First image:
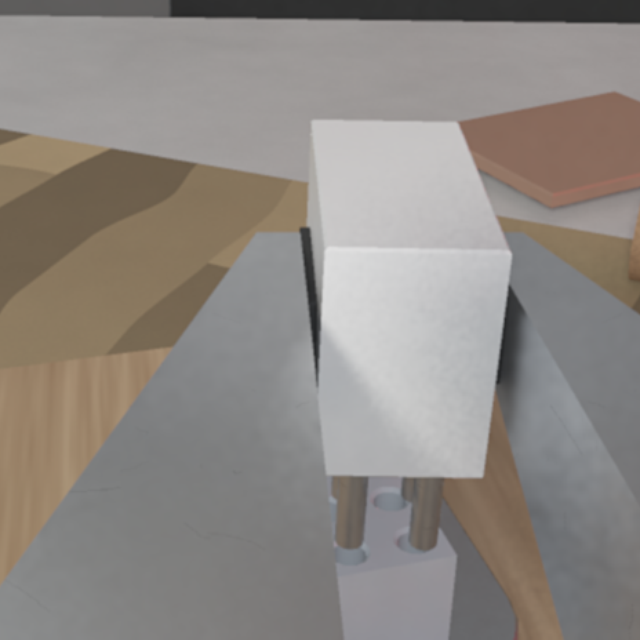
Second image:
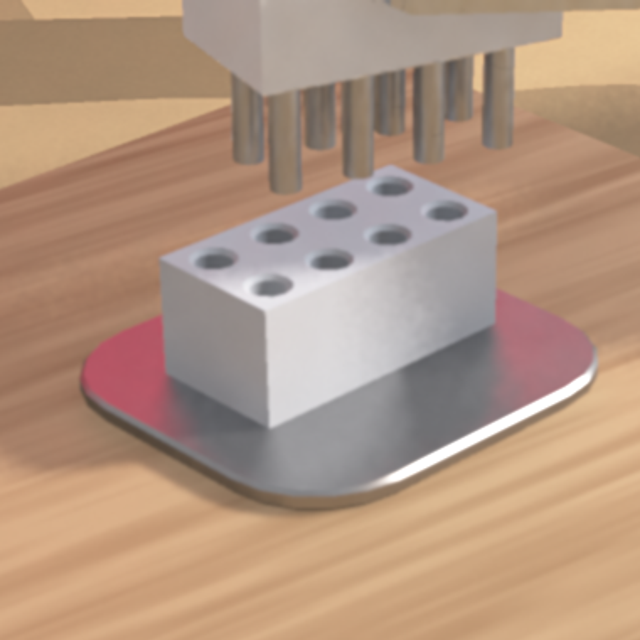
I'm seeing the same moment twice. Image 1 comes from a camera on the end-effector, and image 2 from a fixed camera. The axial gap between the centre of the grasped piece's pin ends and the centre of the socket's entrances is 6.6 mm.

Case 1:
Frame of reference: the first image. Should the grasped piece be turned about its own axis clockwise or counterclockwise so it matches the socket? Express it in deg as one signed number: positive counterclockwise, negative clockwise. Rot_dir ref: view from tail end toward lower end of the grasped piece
15

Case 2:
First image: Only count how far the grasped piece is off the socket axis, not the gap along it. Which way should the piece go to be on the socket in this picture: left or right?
left

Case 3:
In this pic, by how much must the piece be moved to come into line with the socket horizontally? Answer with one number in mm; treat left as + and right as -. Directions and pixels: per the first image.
+3 mm

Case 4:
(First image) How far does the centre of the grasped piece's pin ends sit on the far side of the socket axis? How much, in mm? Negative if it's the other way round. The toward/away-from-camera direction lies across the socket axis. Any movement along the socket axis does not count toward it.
-6

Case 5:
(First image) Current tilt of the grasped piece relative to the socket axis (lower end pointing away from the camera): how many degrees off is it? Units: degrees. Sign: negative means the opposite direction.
1

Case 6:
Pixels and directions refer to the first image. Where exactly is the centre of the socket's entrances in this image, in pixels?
(348, 484)

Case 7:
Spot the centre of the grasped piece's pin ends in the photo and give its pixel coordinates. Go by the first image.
(376, 472)

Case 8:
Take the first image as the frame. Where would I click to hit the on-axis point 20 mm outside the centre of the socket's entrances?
(355, 345)

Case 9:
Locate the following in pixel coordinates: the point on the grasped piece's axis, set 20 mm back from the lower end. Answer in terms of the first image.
(388, 325)

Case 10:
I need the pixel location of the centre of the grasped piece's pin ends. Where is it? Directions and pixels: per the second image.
(374, 151)

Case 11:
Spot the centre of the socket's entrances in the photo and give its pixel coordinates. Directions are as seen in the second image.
(331, 234)

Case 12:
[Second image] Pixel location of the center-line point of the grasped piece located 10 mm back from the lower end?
(374, 56)

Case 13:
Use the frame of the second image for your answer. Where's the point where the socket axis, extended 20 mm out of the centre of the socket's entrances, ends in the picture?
(327, 45)

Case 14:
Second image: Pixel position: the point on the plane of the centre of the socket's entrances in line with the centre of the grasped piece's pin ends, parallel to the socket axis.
(374, 210)

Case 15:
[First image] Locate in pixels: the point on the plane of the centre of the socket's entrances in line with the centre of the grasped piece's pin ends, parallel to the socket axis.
(373, 517)

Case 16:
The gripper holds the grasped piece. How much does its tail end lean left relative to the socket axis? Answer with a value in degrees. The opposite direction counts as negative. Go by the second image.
-1
